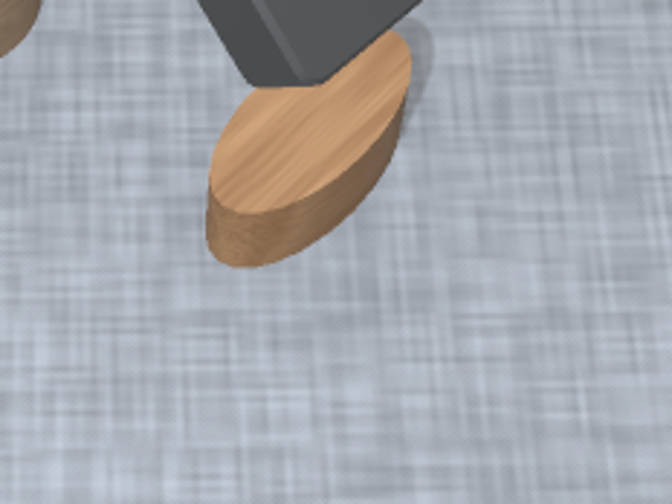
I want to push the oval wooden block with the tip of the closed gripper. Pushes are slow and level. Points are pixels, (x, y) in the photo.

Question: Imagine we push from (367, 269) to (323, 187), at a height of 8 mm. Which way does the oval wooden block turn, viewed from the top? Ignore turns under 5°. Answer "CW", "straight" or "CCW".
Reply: straight
